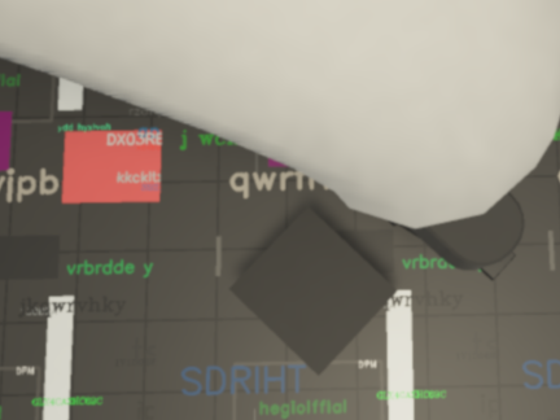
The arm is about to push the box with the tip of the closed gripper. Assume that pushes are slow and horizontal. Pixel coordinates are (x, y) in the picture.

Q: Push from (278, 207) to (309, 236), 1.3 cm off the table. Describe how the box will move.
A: It slides, and turns clockwise by about 10° (seen from above).
